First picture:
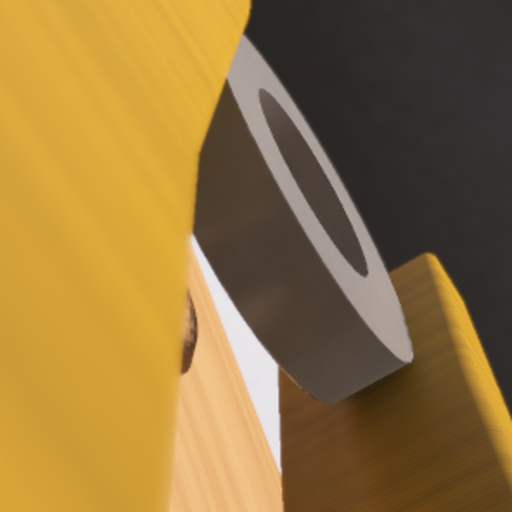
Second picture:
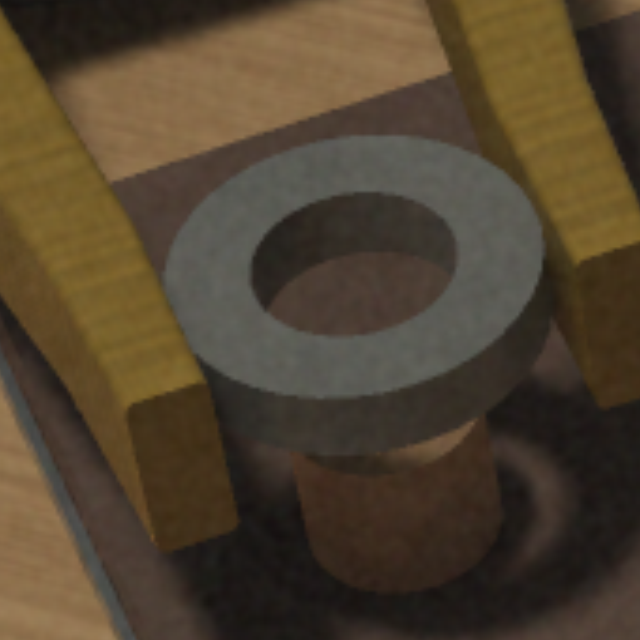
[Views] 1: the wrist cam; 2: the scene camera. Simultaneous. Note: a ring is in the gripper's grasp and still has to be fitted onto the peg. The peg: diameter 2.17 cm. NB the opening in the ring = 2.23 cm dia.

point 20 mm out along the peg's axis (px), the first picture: (315, 178)
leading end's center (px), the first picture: (241, 222)
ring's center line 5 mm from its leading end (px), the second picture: (358, 289)
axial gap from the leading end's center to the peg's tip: 0.0108 m
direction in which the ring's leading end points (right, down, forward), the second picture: [0.03, 0.70, 0.71]
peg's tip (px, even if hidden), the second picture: (380, 391)
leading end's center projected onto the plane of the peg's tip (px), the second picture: (378, 393)
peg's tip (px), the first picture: (154, 270)

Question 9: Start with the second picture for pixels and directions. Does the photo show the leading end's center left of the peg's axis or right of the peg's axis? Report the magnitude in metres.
0.0002 m left

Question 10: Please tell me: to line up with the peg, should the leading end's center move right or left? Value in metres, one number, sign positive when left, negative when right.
-0.0002
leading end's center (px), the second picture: (365, 323)

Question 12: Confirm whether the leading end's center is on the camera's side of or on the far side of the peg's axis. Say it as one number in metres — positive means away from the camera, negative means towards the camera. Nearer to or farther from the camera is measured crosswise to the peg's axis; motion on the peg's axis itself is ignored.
-0.0002
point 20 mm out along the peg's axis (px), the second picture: (354, 259)
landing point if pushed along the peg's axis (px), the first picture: (155, 271)
